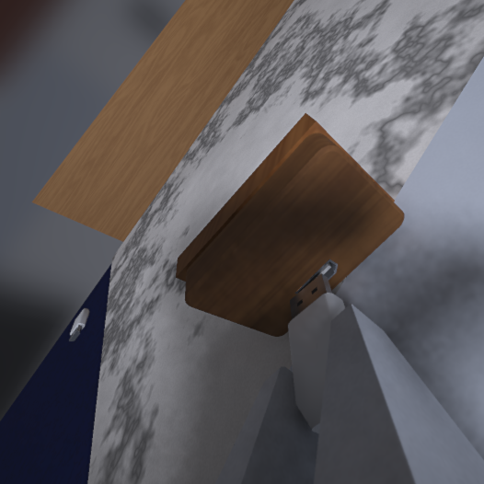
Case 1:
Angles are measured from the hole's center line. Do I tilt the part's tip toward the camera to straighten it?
Yes.
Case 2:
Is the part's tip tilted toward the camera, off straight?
No.
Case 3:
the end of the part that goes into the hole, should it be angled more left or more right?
left
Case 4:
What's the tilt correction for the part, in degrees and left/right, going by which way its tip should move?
8° left
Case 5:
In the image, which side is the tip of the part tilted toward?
Right
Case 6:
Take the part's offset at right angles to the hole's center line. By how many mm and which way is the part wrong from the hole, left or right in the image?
3.6 mm left
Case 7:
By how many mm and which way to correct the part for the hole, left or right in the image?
3.6 mm right
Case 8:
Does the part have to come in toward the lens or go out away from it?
in
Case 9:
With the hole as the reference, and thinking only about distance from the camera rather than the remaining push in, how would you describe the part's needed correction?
Closer to the camera
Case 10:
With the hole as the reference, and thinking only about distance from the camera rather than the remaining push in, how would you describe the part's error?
Further from the camera than the target
